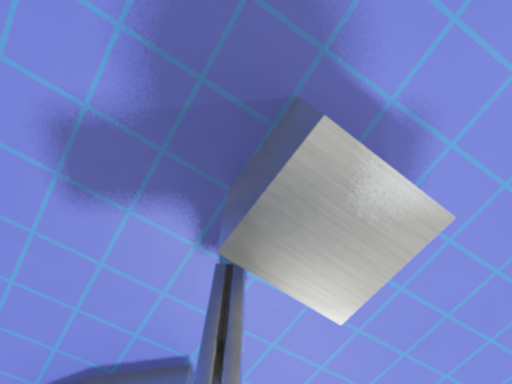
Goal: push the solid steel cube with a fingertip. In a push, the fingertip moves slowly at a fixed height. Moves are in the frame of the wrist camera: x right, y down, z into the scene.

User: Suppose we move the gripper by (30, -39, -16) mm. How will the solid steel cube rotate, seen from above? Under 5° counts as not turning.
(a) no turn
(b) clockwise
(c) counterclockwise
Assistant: a

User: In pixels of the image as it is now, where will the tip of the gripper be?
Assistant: (301, 200)

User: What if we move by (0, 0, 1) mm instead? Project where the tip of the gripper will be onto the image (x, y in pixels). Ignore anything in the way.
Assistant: (230, 283)

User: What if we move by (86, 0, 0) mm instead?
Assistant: (417, 284)

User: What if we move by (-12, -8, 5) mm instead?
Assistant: (205, 265)

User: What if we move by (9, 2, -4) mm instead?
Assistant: (251, 290)
